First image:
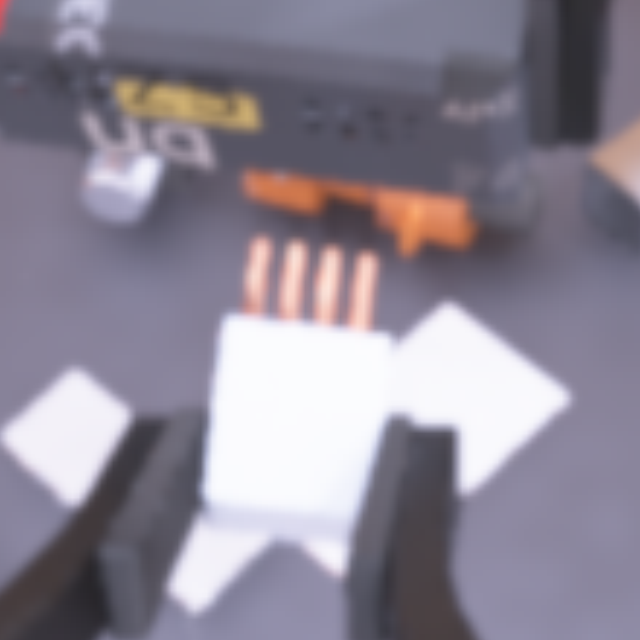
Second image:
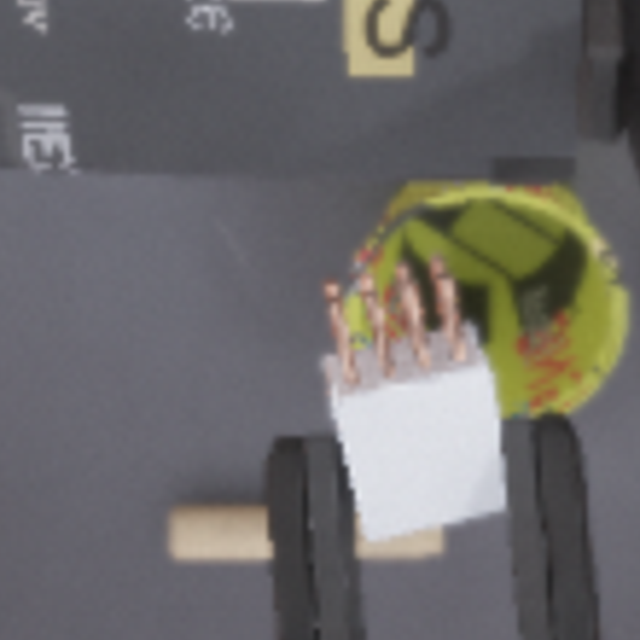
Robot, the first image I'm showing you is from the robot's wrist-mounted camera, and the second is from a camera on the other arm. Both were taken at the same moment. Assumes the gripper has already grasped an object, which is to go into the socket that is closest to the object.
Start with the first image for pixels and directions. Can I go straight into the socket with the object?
Not yet. Swing the object's tail end 8° to the left and 4° further from the camera, pivoting on its tip. Turn it 14° anticlockwise, as seen from its tail end. Move the object 0.9 mm to the right and 1.2 mm nearer to the camera. Then guide it straight in.

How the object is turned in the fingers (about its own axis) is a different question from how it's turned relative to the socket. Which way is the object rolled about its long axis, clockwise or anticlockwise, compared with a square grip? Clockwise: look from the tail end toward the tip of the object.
Clockwise
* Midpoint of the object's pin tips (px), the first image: [312, 260]
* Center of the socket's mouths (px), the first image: [362, 124]
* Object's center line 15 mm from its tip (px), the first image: [293, 450]
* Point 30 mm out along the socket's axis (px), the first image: [265, 496]
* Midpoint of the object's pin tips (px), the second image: [386, 278]
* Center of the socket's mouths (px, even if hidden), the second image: [399, 142]
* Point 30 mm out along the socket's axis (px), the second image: [408, 488]
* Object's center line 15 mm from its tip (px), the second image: [421, 447]
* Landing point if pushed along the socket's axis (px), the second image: [382, 134]
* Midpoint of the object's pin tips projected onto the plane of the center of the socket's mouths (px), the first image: [348, 128]

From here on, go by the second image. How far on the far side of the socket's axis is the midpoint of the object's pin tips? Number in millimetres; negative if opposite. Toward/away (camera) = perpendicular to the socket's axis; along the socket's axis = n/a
1.0
